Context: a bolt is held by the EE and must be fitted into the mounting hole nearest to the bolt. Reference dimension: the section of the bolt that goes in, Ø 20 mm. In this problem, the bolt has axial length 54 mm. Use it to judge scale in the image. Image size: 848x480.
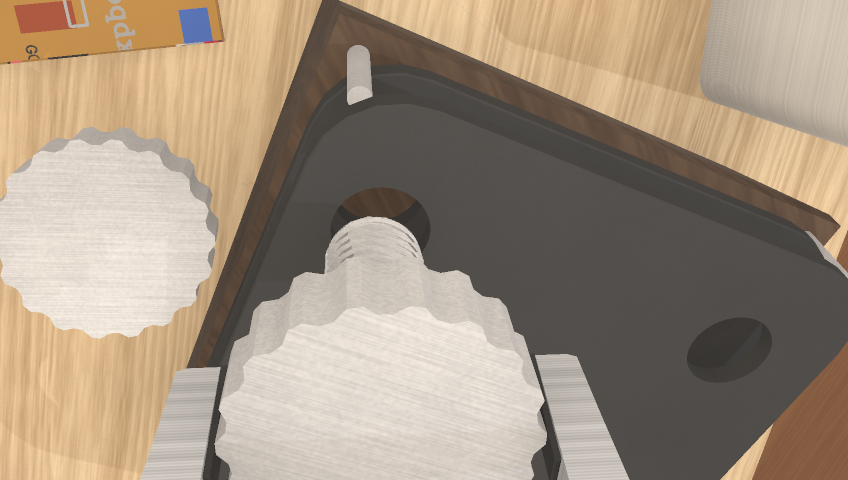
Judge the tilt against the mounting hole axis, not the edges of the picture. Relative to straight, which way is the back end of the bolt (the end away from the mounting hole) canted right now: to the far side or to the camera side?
Camera side
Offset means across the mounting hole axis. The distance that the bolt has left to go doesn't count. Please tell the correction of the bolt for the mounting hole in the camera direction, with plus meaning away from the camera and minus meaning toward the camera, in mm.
-4 mm
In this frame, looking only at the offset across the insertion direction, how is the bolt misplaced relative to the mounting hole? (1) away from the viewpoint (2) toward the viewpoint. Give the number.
1
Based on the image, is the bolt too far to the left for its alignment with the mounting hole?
Yes
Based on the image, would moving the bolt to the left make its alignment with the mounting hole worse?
Yes
